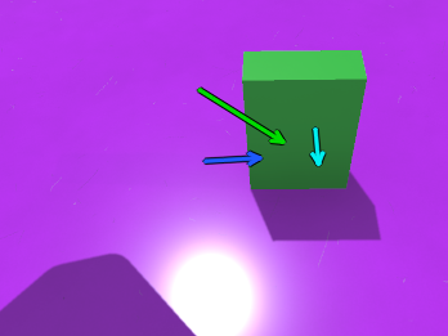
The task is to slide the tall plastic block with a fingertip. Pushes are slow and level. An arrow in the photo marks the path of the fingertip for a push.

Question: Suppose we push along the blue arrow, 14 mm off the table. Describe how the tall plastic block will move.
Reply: It slides along with almost no turn.
